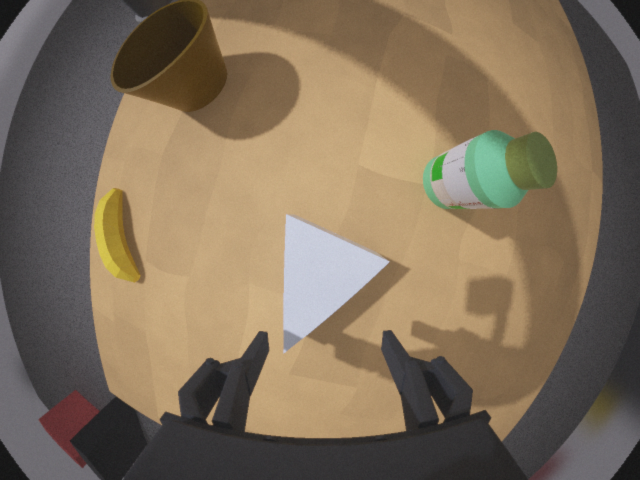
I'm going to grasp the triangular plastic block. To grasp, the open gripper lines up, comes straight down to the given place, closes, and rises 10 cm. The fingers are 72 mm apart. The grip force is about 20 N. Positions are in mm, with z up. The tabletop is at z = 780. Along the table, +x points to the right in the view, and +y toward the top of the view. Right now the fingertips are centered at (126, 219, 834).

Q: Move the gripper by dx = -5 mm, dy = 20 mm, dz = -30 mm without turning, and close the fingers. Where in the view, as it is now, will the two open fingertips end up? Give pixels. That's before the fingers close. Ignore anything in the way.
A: (268, 296) and (367, 296)

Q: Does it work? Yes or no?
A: Yes
